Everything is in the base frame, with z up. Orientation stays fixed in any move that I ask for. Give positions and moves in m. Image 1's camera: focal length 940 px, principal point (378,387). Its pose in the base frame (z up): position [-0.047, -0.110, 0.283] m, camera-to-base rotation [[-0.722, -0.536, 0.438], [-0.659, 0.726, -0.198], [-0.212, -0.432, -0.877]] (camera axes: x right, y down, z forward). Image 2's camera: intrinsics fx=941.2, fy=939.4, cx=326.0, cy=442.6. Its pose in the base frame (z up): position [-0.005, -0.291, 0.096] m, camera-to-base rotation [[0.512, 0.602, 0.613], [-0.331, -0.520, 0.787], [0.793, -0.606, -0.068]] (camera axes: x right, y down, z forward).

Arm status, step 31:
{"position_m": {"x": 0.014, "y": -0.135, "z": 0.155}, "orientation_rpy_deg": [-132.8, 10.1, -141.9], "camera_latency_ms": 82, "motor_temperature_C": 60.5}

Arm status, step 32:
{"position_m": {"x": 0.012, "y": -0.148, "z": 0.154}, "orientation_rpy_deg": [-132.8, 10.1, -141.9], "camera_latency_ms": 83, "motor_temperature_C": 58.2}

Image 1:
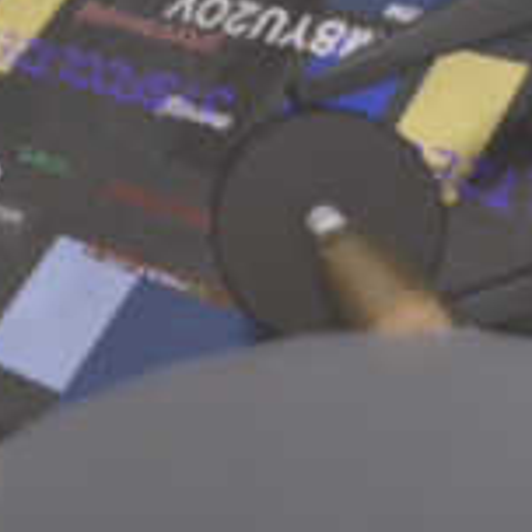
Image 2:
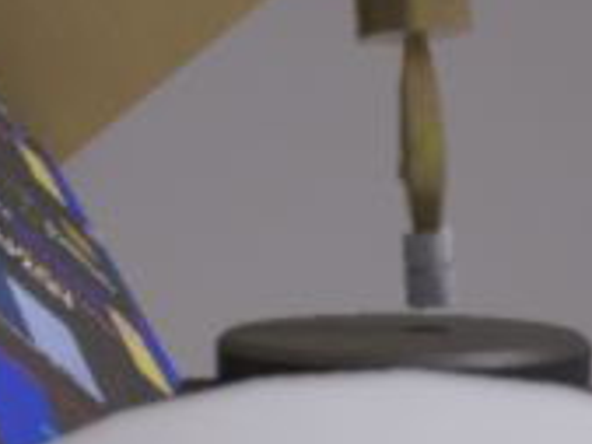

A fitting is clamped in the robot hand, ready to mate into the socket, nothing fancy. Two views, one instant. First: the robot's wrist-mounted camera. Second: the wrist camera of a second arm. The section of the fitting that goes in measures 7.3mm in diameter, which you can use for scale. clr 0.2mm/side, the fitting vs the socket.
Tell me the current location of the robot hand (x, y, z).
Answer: {"x": 0.012, "y": -0.148, "z": 0.154}

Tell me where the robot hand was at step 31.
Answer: {"x": 0.014, "y": -0.135, "z": 0.155}
